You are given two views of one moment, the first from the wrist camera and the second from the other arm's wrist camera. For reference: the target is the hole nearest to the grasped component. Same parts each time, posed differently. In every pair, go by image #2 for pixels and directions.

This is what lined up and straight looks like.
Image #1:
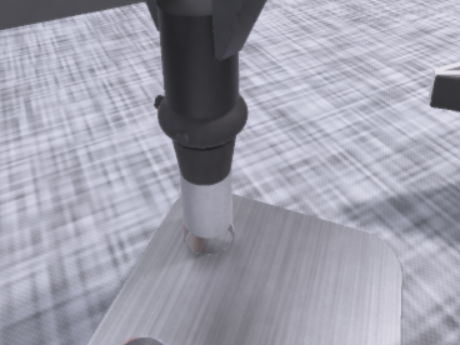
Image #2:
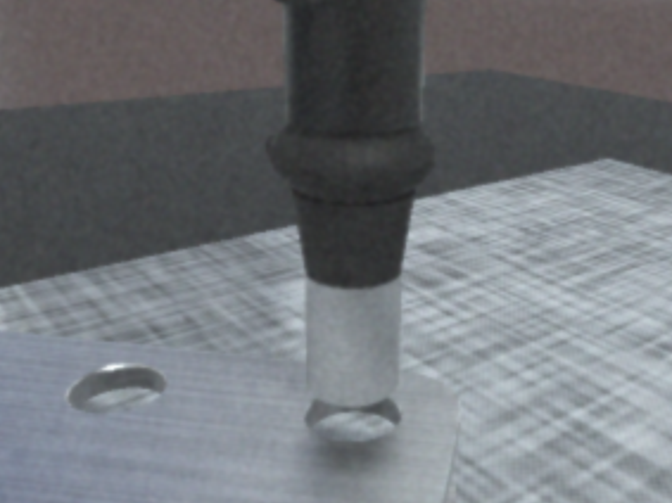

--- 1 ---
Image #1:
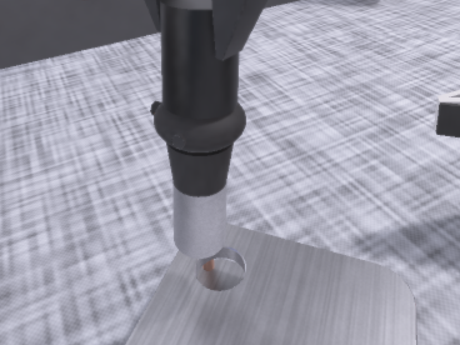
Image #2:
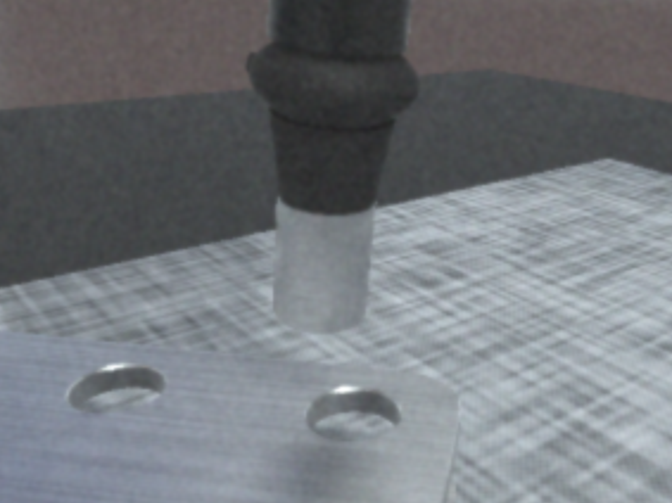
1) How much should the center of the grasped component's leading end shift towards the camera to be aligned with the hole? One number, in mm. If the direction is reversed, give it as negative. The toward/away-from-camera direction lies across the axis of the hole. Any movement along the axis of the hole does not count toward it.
5
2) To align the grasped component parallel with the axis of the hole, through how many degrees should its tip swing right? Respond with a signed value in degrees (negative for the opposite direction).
4
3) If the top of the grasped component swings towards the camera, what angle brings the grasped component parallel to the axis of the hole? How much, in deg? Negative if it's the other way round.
-4
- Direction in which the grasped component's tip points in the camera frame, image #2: [-0.12, 0.93, 0.36]
